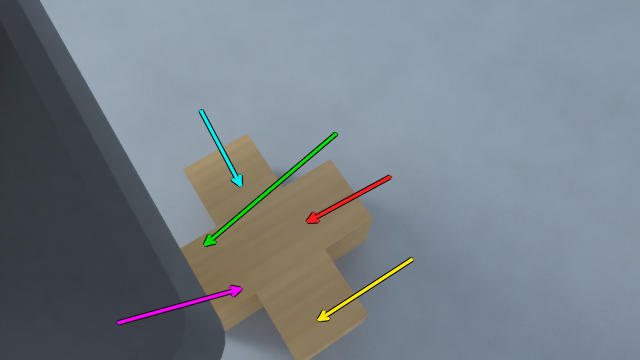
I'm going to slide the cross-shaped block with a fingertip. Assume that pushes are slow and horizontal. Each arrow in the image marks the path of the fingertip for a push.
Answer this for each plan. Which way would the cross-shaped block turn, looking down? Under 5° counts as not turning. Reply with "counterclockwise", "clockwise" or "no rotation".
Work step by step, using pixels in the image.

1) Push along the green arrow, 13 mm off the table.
Center of mass: (273, 248)
Path: (335, 134) to (205, 244)
Looking along the push, its line passes 20 mm right of the center of mass.
Pushing on the right turns it counterclockwise.
Answer: counterclockwise
